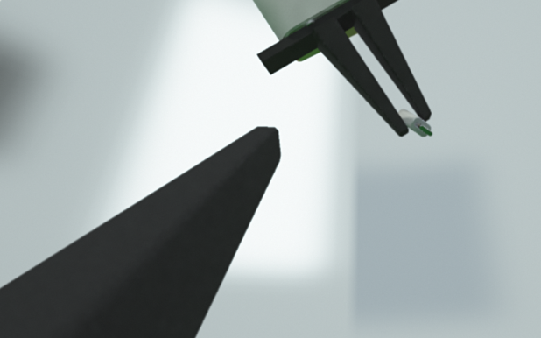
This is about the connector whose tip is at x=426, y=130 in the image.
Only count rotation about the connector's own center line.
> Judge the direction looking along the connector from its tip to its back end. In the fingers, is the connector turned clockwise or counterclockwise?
Counterclockwise
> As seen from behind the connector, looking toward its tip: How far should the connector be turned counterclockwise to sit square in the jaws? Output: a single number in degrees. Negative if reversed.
24
